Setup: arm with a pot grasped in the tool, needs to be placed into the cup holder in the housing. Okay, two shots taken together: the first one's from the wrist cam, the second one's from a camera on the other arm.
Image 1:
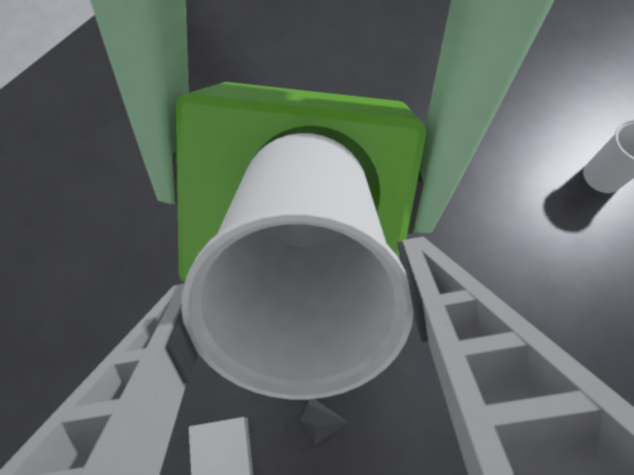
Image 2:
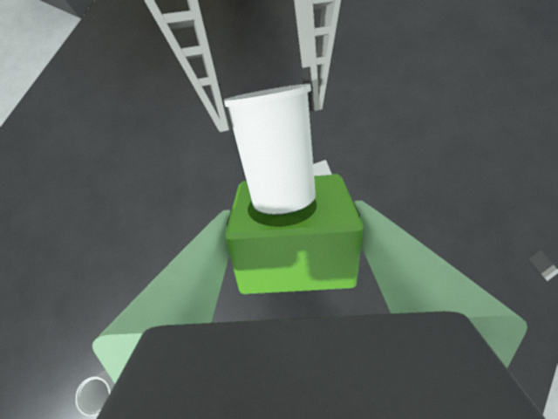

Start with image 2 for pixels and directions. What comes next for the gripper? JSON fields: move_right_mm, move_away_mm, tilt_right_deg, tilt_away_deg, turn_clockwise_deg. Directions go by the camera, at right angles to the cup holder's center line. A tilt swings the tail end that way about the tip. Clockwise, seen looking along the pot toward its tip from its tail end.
{"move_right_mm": -1.4, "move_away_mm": 1.6, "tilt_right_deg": 4, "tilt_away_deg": -6, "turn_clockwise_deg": 0}

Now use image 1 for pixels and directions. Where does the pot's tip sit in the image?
(305, 194)

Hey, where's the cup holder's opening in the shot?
(311, 194)

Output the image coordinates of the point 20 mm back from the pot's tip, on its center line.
(302, 232)

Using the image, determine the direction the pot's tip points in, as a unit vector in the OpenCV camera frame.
[0.00, -0.48, 0.88]

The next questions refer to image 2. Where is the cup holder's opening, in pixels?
(282, 205)

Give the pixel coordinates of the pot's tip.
(284, 197)

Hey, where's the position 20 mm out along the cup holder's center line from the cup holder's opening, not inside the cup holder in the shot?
(278, 169)

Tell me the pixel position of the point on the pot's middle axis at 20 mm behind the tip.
(277, 159)

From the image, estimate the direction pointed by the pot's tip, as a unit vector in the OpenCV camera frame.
[0.16, 0.87, 0.46]

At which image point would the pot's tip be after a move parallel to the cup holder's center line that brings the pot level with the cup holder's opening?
(284, 206)

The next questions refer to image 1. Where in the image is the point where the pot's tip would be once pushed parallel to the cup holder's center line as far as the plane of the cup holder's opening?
(306, 188)
